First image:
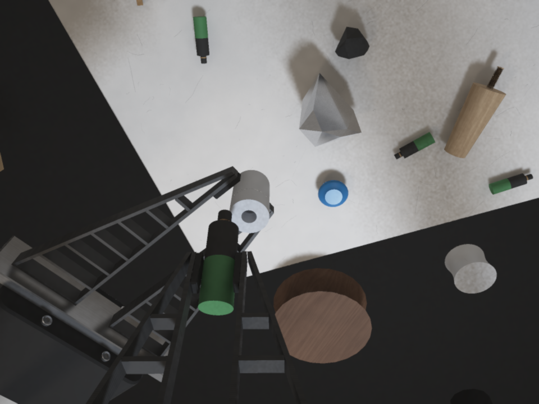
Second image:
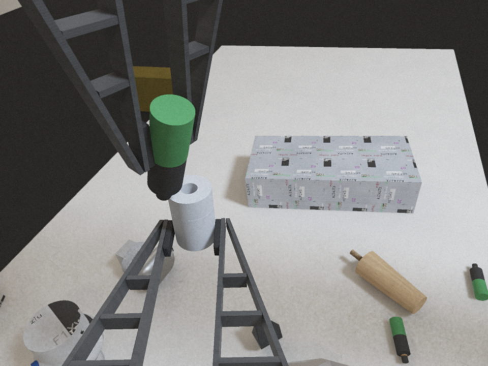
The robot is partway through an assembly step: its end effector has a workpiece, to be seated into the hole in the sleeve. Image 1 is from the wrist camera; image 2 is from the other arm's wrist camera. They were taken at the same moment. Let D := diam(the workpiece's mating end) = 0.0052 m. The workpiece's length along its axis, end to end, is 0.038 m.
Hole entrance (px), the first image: (249, 216)
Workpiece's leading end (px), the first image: (225, 213)
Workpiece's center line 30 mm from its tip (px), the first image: (217, 286)
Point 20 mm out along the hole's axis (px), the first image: (246, 249)
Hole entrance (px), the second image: (189, 188)
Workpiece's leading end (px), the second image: (163, 194)
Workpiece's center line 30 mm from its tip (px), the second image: (170, 130)
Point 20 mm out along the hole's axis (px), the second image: (181, 139)
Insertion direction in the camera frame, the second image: [0.02, 0.78, 0.63]
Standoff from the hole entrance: 1.8 mm
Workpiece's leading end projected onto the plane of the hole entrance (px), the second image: (164, 198)
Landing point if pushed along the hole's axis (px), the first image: (225, 210)

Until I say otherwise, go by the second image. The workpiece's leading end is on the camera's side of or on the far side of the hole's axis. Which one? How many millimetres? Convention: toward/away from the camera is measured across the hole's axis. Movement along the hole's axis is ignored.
Camera's side, 3.0 mm

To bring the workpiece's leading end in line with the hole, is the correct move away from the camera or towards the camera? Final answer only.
Away

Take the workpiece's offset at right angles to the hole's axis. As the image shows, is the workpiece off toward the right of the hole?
No

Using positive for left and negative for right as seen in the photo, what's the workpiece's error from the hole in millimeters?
+8.7 mm

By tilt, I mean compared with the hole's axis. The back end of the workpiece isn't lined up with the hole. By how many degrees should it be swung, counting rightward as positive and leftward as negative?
-11°

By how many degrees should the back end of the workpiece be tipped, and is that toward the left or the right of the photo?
11°, toward the left.

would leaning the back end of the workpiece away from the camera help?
yes

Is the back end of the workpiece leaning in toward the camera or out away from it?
toward
